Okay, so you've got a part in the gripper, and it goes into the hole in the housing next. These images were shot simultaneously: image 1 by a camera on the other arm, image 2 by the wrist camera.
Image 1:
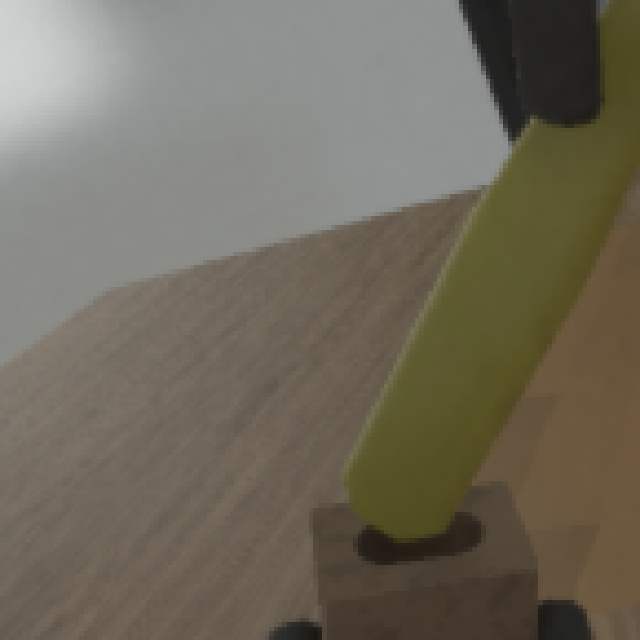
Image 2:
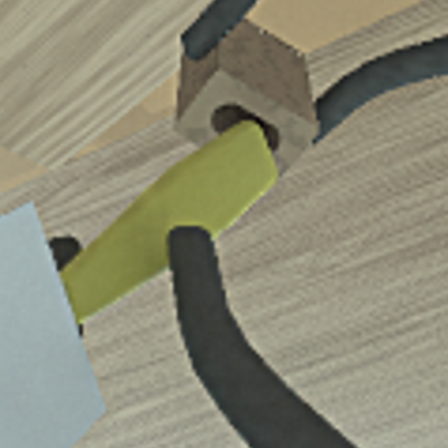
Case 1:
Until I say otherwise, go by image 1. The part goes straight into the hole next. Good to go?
No. Swing the part's rear end 27° to the left, pivoting on its leading end. Turn it 30° anticlockwise, as seen from its rear end. Move the part 4.9 mm to the right. Then push it straight in.
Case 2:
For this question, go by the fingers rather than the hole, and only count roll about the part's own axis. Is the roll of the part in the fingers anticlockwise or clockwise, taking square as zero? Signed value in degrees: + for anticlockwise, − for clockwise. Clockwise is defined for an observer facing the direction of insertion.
+19
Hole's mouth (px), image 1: (419, 537)
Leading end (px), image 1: (382, 520)
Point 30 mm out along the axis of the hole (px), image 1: (408, 345)
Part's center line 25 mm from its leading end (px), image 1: (461, 374)
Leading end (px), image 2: (260, 150)
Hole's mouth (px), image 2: (245, 130)
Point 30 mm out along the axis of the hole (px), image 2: (249, 209)
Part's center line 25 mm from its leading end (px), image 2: (223, 178)
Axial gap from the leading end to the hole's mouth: 2.9 mm
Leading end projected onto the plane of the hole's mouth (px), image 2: (259, 143)
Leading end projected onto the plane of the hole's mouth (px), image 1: (384, 537)
